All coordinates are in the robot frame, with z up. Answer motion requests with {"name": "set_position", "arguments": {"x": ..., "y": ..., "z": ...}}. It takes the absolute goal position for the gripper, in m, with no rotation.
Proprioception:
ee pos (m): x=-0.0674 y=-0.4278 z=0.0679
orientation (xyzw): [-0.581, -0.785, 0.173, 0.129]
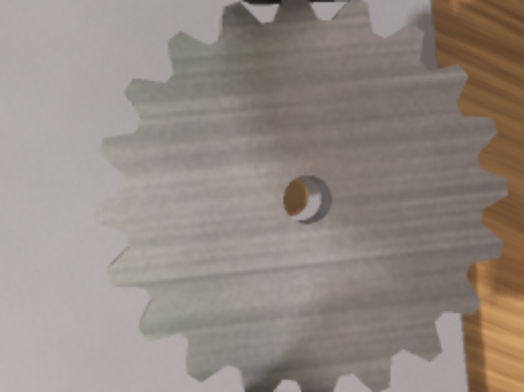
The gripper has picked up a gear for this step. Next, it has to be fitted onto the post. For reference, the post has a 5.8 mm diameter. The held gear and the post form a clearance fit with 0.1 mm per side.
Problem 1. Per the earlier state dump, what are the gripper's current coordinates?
x=-0.0674 y=-0.4278 z=0.0679
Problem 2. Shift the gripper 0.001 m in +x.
{"name": "set_position", "arguments": {"x": -0.0664, "y": -0.4278, "z": 0.0679}}
